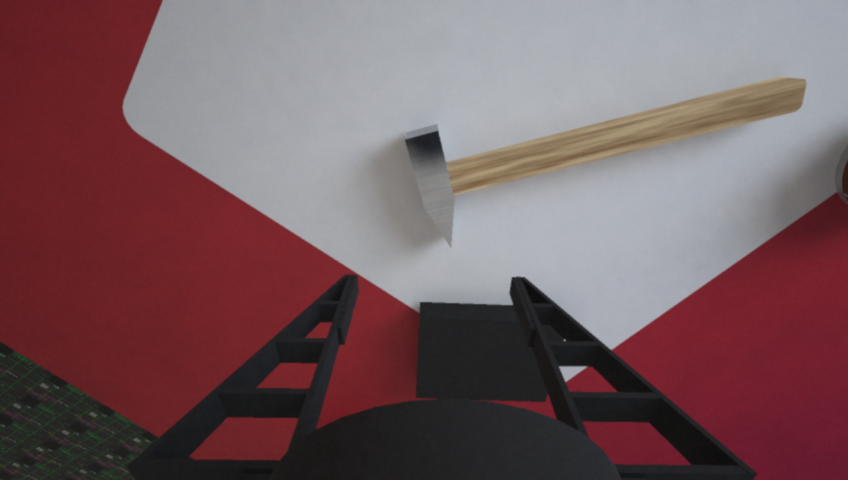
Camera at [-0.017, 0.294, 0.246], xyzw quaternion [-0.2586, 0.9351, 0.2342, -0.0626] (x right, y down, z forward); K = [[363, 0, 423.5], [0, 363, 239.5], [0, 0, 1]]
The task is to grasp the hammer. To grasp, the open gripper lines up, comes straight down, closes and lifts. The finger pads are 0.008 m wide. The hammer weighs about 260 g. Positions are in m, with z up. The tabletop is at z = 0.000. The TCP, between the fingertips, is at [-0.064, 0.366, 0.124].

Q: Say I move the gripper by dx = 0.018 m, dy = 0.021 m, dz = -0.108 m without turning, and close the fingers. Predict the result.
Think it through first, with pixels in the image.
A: Open fingertips: [346, 202] and [437, 204]
Their height above the table: 0.016 m
Way in: a finger hits the hammer at [438, 201].
Answer: A finger hits the hammer on the way in.

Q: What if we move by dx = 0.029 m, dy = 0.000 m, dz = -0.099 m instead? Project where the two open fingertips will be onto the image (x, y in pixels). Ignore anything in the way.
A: [342, 173] and [441, 174]

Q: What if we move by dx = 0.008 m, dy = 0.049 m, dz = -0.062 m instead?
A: [328, 275] and [429, 277]
